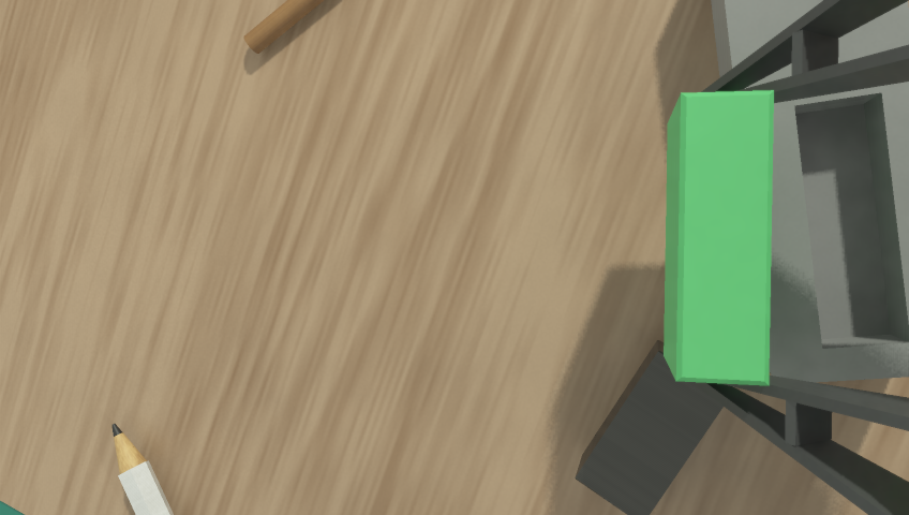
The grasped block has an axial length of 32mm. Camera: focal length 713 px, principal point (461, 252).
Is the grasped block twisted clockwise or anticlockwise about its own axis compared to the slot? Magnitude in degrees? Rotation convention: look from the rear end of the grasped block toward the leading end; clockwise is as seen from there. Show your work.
Across its leading end, its midline runs from (699, 352) to (703, 127)
Matched to the slot, that would run from (714, 352) to (688, 128)
So it's rolled about 7° clockwise
Answer: clockwise, 7°
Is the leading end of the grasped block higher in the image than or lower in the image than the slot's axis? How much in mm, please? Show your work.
Leading end at (701, 240), slot at (851, 222)
Gap along the axis ≈ 2.6 mm
Pushed straight in, it lands at (700, 240)
Its miss has a component of 17.5 px toward the bottom of the picture
Scale that way ≈ 4.8 px/mm
Offset = 17.5 / 4.8 = 3.6 mm
Answer: lower, 3.6 mm
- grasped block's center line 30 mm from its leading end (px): (723, 237)
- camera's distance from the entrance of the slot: 16.5 cm
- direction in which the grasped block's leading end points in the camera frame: [0.21, 0.00, 0.98]
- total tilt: 3°
